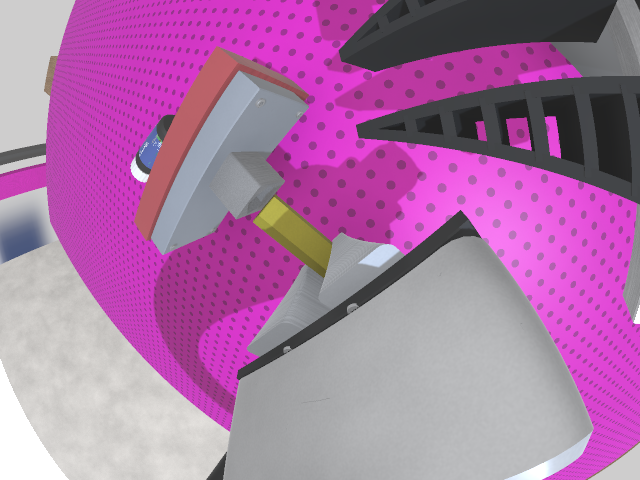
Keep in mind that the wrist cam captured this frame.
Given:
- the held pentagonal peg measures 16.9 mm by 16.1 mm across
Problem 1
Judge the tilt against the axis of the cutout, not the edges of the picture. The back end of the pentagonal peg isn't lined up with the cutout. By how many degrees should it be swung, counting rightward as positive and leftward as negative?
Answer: -9°

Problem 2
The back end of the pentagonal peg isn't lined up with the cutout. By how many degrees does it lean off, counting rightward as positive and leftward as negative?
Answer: +9°

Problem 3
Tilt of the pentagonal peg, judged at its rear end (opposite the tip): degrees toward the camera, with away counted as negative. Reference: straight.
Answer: -16°

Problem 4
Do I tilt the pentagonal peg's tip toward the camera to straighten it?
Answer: No.

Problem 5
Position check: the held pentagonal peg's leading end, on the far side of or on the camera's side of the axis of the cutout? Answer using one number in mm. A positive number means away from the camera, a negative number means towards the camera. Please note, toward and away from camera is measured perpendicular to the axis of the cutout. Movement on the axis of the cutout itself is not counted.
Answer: -2

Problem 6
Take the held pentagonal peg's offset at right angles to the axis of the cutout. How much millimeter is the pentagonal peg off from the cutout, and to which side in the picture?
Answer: 1 mm to the left

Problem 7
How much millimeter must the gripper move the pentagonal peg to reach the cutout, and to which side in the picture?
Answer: 1 mm to the right

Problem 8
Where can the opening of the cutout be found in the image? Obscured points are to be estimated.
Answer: (261, 199)

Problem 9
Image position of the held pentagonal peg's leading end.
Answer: (264, 207)

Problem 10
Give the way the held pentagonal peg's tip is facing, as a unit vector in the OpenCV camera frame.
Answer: [-0.74, -0.62, -0.28]

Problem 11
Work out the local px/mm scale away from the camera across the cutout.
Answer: 0.6

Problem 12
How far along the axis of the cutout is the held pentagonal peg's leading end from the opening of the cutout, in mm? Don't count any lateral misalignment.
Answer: 4 mm

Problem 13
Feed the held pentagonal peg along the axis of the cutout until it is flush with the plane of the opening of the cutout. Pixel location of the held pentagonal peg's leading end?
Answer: (258, 200)
